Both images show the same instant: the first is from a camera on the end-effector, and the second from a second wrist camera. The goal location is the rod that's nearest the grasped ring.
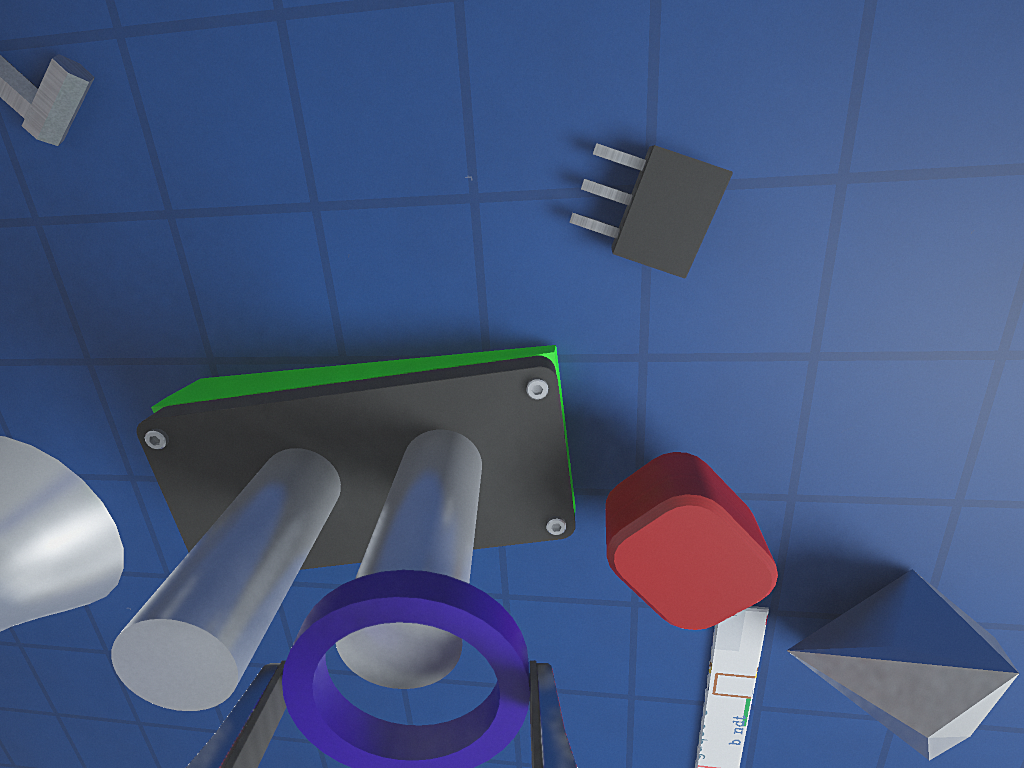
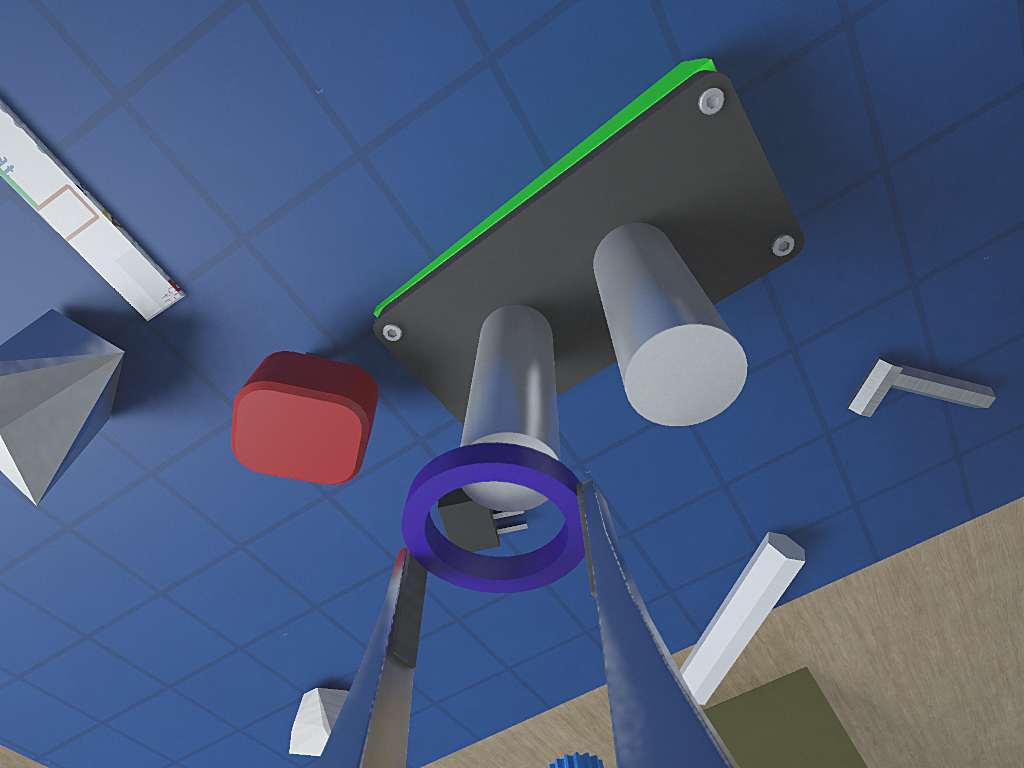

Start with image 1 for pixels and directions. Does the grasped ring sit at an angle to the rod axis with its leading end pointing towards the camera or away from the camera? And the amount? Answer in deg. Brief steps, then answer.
Leading end at (413, 662)
10 mm back along its center line: (401, 723)
If it were straight, that would be at (400, 723)
The difference has a component of 0.9 px towards the camera
At about 5.1 px/mm, that's 0.9 / 5.1 = 0.2 mm
Its rear end leans asin(0.2 / 10) = 1° that way, so its leading end points away from the camera
Final answer: Away, 1°
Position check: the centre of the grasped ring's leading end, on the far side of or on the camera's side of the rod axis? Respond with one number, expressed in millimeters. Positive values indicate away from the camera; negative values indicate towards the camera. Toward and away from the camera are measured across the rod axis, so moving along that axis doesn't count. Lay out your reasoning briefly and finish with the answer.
Image 1: leading end at (413, 662), rod at (398, 642)
Image 2: leading end at (497, 511), rod at (508, 474)
Let g be the gap along the axis, d the offset away from image 1's camera, and s the offset to the right in image 1
s ≈ 3.0 mm
In image 1 it looks 2.3 mm out along the axis: 0.74 g + 0.67 d - 0.01 s = 2.3
In image 2 it looks 7.3 mm out along the axis: 0.67 g - 0.71 d + 0.22 s = 7.3
Solving: g = 6.3 mm, d = -3.4 mm
Final answer: -3.4
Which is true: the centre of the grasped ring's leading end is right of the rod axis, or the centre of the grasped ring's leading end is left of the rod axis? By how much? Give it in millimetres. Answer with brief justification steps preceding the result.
Leading end at (413, 662), rod at (398, 642)
Gap along the axis ≈ 6.3 mm
Pushed straight on, it lands at (419, 630)
Its miss has a component of 17.9 px right
Scale that way ≈ 6.02 px/mm
Offset = 17.9 / 6.02 = 3.0 mm
Final answer: Right, 3.0 mm
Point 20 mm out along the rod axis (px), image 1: (369, 764)
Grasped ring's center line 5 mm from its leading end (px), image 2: (496, 531)
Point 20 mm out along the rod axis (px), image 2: (504, 553)
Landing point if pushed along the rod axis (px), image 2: (499, 489)
